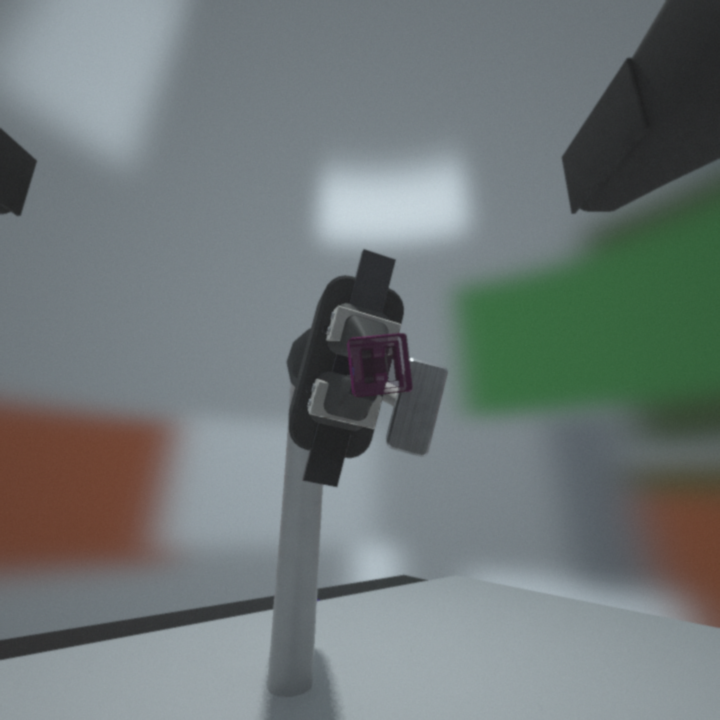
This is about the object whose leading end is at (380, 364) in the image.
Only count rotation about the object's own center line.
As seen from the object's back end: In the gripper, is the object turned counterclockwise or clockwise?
clockwise
